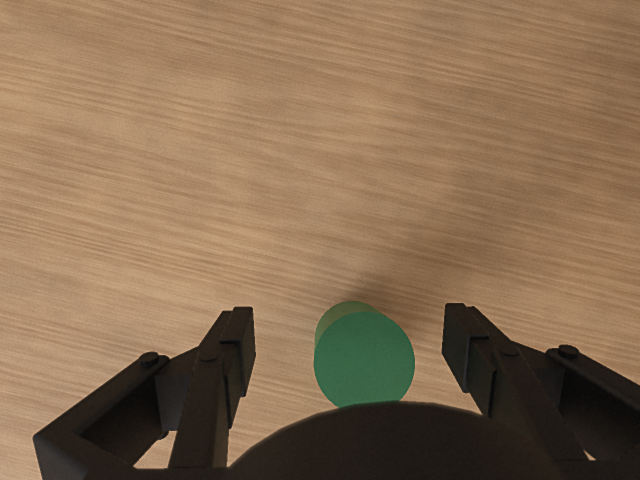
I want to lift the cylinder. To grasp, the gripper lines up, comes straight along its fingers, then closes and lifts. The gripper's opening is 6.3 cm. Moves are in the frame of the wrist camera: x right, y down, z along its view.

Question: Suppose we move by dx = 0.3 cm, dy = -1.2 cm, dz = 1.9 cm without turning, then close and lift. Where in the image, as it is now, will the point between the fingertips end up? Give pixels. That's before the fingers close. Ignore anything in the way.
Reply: [353, 288]

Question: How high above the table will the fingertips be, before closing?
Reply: 4.2 cm

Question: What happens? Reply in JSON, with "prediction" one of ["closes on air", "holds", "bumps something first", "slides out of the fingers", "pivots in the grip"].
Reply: {"prediction": "slides out of the fingers"}
